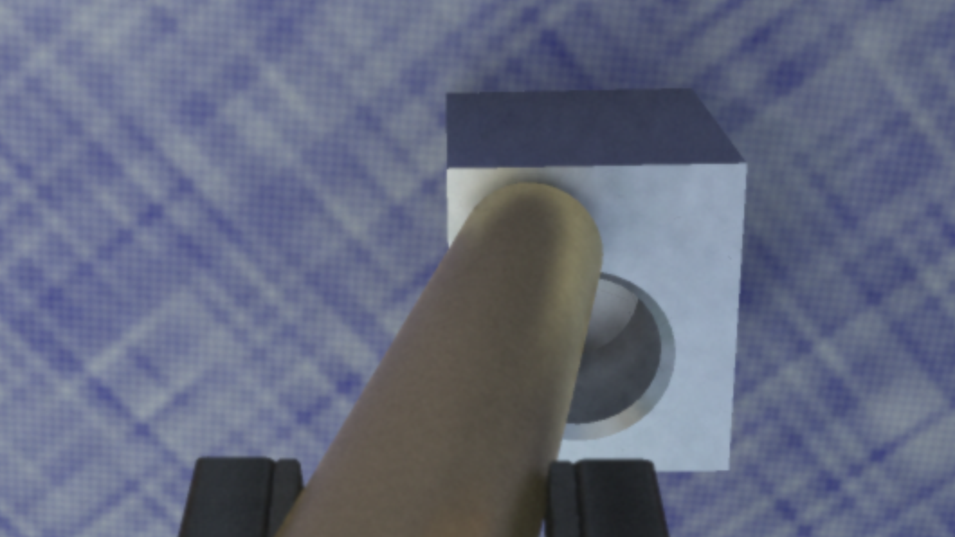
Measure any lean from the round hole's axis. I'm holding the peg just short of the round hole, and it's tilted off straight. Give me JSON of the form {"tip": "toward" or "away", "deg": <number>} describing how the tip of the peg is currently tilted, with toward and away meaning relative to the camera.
{"tip": "away", "deg": 6}

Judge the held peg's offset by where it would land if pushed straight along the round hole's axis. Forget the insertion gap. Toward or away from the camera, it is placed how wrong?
Too much toward the camera

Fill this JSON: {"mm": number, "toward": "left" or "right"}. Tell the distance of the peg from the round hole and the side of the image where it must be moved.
{"mm": 4, "toward": "right"}

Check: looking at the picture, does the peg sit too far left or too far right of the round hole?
Too far left

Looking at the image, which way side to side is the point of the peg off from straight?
Right
